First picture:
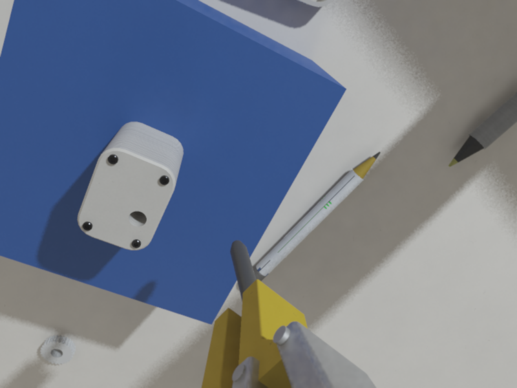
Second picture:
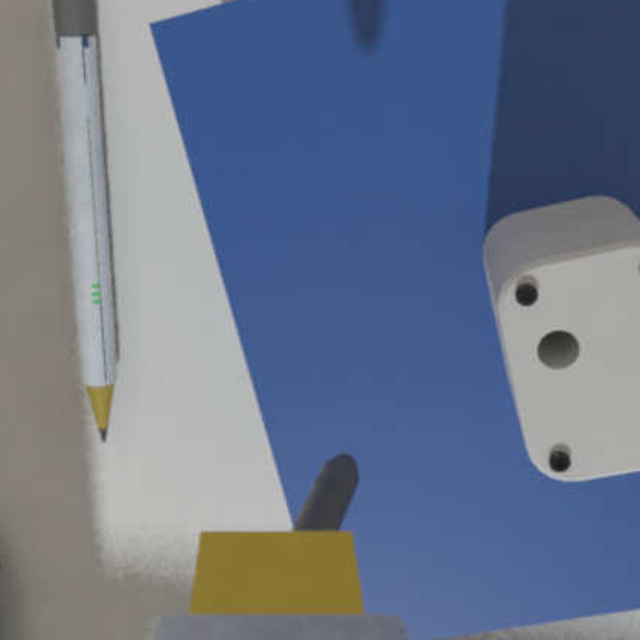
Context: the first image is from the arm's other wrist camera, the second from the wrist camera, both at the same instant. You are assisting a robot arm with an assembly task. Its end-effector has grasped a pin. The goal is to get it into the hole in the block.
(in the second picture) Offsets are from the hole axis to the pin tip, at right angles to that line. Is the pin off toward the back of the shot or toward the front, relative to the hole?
Toward the back
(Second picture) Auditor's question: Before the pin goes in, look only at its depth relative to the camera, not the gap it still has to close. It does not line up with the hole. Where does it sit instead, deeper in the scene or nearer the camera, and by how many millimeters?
Deeper in the scene, 15 mm
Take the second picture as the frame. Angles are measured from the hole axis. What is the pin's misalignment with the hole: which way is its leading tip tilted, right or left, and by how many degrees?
Right, 9 degrees
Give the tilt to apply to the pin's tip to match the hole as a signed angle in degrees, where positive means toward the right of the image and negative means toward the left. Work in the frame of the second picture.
-9°
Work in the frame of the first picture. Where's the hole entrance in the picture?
(137, 218)
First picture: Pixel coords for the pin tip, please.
(236, 244)
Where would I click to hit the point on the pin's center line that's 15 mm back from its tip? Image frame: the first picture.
(242, 266)
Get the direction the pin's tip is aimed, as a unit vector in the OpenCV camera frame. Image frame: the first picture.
[-0.21, -0.50, 0.84]
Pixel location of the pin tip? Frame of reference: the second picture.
(344, 464)
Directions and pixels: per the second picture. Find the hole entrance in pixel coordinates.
(558, 349)
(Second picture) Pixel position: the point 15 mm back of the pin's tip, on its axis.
(326, 505)
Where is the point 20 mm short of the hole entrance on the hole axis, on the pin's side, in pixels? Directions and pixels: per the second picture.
(576, 392)
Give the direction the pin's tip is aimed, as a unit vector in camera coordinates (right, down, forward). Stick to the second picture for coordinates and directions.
[0.27, -0.33, 0.90]
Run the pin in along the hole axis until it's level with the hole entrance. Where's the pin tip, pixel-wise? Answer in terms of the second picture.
(347, 443)
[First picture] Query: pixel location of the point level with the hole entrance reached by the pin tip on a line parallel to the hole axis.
(236, 233)
